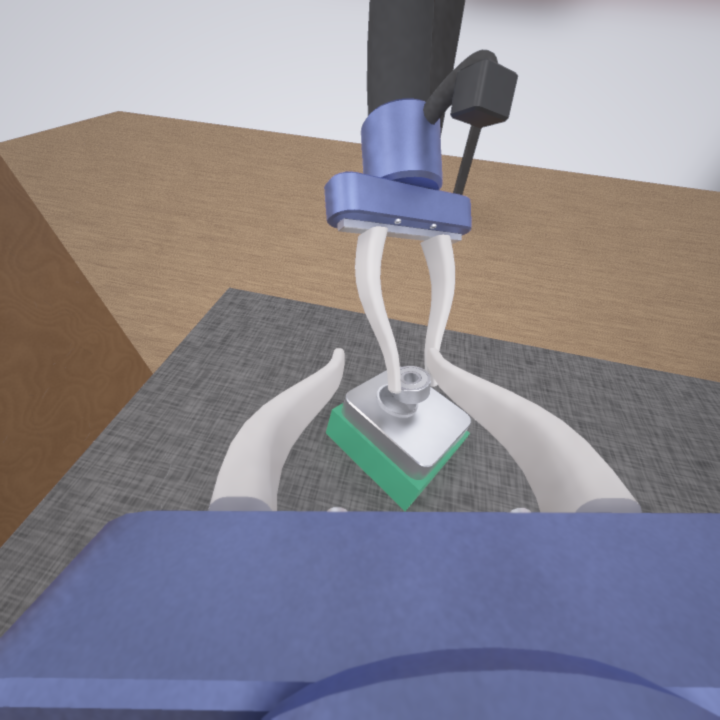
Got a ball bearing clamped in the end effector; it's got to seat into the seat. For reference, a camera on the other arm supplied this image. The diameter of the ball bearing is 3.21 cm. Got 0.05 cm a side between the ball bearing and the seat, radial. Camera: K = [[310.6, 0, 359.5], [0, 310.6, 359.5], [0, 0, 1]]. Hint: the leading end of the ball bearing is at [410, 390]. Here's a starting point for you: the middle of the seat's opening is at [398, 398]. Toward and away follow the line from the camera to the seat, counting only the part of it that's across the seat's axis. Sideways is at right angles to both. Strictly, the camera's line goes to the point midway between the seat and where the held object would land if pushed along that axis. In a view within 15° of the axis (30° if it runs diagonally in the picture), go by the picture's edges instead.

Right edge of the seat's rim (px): [415, 406]

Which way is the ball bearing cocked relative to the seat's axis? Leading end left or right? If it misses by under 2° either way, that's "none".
Right

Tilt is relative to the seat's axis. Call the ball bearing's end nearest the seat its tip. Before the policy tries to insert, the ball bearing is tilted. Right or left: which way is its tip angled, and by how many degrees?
Right, 17.7 degrees
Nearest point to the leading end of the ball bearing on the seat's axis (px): [401, 390]

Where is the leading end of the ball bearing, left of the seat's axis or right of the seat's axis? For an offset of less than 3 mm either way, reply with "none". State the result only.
Right
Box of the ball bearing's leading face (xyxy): [391, 378, 430, 404]

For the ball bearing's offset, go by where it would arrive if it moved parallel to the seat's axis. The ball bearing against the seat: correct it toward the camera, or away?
toward the camera
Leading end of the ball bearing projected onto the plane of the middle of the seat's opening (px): [406, 399]
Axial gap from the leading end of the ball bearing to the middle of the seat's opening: 10.1 mm
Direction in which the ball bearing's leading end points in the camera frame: [0.08, 0.80, 0.59]
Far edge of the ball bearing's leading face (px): [415, 378]
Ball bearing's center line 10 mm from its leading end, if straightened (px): [414, 382]
